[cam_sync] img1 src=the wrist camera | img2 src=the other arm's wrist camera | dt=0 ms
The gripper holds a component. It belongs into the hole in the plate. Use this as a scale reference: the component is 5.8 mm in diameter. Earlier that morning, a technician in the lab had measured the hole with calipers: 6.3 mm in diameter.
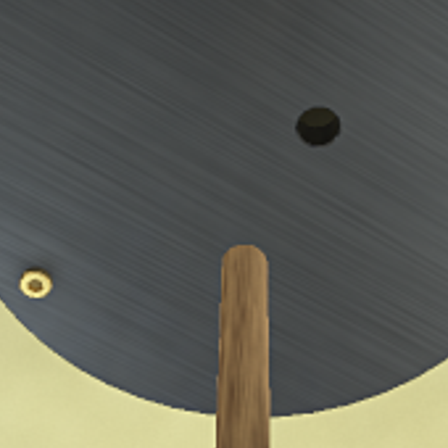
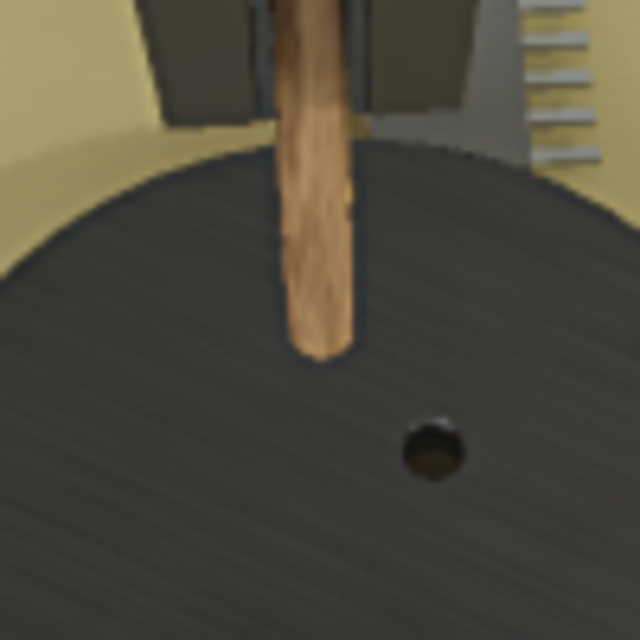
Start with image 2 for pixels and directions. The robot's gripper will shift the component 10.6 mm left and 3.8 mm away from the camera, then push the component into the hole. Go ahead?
Not yet. That move goes the wrong way. Shift the component 10.6 mm right and 3.8 mm away from the camera. Then slide it straight in.
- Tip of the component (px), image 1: (244, 263)
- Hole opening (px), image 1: (318, 127)
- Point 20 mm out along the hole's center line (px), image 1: (325, 193)
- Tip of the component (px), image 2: (321, 329)
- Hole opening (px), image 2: (433, 449)
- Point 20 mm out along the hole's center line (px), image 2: (435, 358)
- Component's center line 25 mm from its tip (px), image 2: (314, 188)
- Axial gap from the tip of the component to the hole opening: 33.1 mm
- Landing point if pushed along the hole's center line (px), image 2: (329, 484)
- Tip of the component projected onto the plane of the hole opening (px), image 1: (245, 144)
